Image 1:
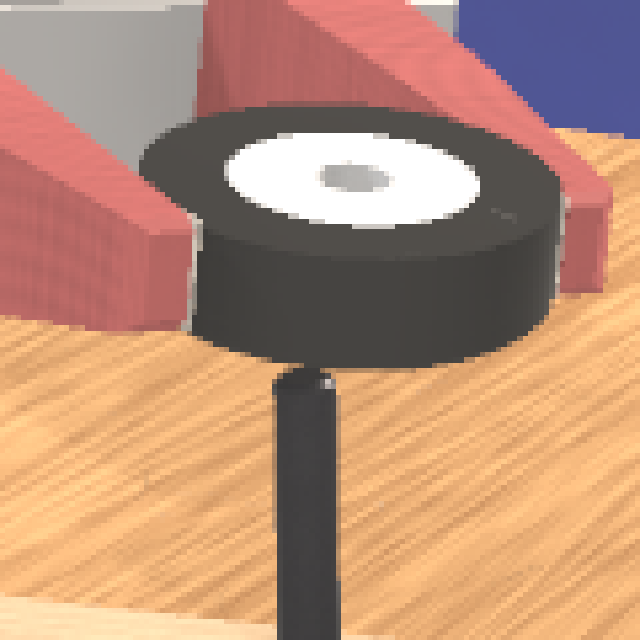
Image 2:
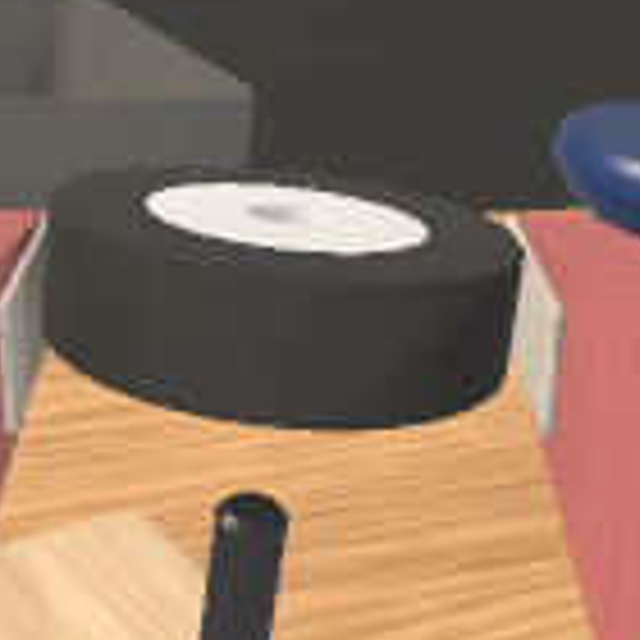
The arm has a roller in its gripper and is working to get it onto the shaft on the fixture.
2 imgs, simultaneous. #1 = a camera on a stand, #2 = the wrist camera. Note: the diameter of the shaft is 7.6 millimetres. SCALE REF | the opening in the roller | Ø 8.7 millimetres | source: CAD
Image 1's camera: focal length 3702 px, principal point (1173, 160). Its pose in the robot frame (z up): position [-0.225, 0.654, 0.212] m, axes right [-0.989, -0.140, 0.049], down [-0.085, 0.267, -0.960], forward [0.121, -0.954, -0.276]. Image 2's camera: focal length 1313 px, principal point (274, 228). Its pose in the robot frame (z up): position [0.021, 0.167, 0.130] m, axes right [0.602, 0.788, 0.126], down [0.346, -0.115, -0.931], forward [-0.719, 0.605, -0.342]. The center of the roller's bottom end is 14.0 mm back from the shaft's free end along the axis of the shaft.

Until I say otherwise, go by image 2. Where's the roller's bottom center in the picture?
(273, 344)
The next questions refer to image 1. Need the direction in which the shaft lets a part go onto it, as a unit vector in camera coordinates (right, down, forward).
[-0.05, 0.96, 0.28]
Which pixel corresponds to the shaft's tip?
(305, 375)
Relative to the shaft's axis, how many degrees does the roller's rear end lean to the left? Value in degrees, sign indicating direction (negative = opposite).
-5
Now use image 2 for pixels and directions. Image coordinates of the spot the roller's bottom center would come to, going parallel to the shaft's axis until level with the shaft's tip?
(257, 458)
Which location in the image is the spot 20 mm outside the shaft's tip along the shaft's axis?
(277, 331)
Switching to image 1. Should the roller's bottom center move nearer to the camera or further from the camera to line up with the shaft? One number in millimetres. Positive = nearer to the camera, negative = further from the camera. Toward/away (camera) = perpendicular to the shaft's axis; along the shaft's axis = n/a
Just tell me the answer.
-8
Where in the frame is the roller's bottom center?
(345, 287)
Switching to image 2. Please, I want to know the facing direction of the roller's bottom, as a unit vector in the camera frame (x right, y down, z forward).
[-0.11, 0.97, 0.23]
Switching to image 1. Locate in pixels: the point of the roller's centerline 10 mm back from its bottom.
(351, 210)
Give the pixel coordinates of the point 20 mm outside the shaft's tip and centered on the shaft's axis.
(302, 219)
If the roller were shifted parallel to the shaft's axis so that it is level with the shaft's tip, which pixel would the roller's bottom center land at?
(347, 397)
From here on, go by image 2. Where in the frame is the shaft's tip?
(253, 507)
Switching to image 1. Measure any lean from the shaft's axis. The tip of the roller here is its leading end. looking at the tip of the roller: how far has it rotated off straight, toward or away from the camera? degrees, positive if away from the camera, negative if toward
+5°
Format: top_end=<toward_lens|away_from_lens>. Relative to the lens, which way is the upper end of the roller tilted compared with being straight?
top_end=toward_lens
